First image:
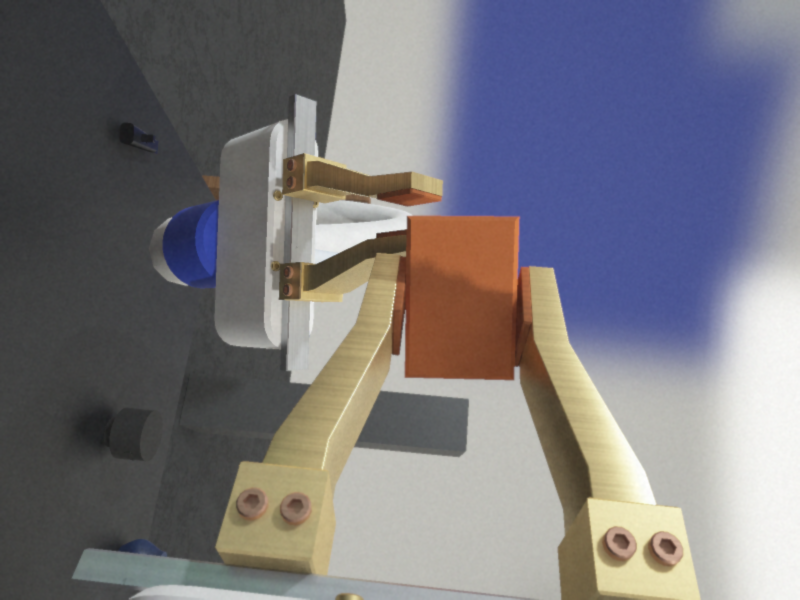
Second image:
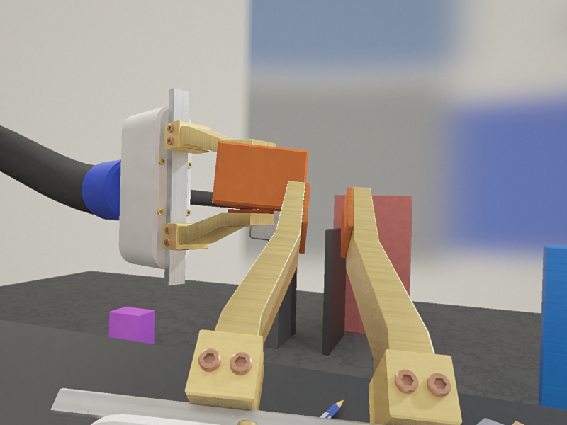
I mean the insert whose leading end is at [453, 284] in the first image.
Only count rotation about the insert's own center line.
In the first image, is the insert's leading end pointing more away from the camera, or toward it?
away
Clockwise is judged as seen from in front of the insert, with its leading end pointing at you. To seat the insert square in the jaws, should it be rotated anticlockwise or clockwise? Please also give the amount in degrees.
anticlockwise, 4 degrees
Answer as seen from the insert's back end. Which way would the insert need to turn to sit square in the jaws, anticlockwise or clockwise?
clockwise
